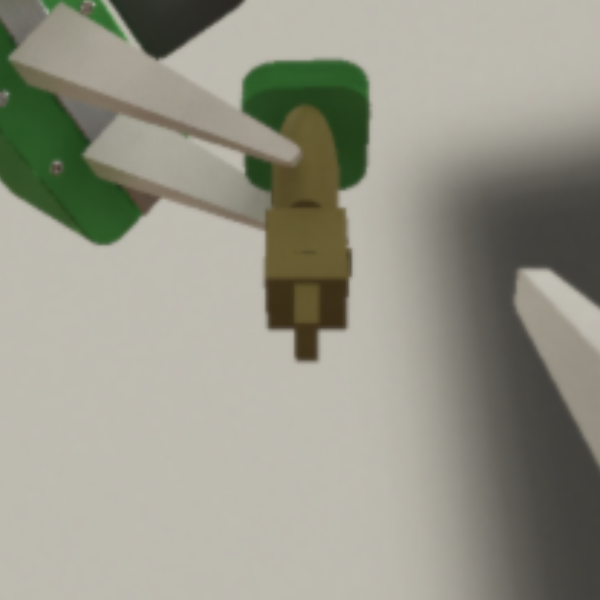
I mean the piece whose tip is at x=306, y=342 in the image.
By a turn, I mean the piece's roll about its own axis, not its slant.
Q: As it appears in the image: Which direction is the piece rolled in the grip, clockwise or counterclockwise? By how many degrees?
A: Clockwise, 19 deg
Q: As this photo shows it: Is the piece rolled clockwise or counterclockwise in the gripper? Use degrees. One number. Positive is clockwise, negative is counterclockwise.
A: 19
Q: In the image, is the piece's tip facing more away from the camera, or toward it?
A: Toward
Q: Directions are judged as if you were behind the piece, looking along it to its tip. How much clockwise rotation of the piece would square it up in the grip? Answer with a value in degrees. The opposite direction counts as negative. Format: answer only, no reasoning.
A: 19
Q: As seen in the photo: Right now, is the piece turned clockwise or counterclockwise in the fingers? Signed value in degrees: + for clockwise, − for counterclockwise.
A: 19
